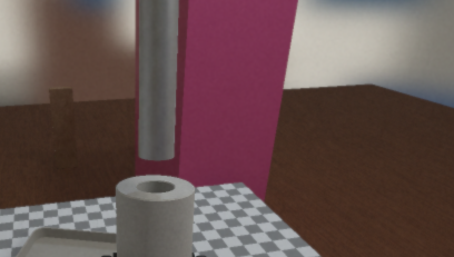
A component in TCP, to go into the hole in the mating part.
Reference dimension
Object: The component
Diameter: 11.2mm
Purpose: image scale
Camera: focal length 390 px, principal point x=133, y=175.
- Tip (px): x=156, y=156
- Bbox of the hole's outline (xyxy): [136, 180, 174, 192]
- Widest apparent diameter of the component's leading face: 35 px
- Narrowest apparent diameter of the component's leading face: 8 px
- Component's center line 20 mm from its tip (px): x=157, y=91
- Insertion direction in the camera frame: [0.00, 0.96, 0.29]
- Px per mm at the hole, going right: 3.1
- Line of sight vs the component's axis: 76.0°
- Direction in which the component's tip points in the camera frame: [0.00, 0.96, 0.29]
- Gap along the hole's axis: 10.1 mm
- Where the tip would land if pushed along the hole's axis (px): x=155, y=186
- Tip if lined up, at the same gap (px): x=155, y=156
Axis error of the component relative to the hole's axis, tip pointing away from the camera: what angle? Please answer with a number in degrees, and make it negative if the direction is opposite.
0.0
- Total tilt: 0.0°
